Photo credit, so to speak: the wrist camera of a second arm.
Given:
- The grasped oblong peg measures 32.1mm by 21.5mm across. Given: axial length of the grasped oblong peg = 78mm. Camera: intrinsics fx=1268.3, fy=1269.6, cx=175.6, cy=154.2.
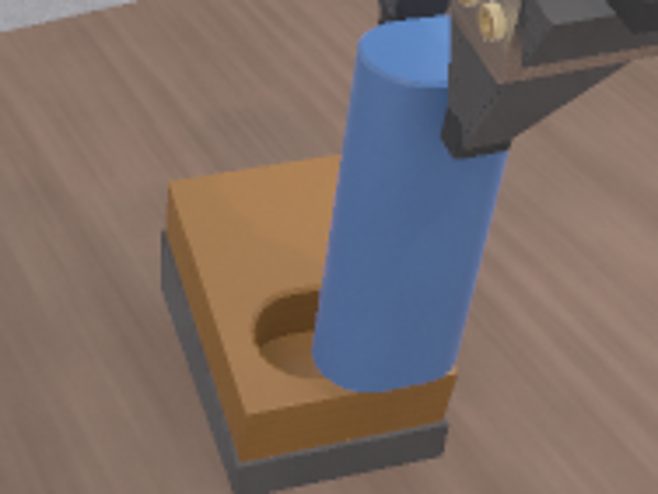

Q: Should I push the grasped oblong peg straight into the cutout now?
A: No. Swing the grasped oblong peg's rear end 8° nearer to the camera, pivoting on its tip. Shift the grasped oblong peg 12.7 mm to the left and 4.5 mm further from the camera. Then guide it straight in.
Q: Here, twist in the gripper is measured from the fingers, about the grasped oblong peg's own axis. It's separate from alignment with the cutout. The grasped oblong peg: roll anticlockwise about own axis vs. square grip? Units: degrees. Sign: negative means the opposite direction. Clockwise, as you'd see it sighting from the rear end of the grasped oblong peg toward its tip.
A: 0
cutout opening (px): [329, 327]
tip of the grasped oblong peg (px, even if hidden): [383, 353]
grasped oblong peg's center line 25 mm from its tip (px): [400, 267]
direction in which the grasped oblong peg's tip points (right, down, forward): [-0.04, 0.79, 0.61]
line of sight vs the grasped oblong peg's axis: 45°
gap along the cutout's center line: 1.8 mm
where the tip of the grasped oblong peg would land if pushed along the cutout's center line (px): [382, 358]
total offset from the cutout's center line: 13.5 mm
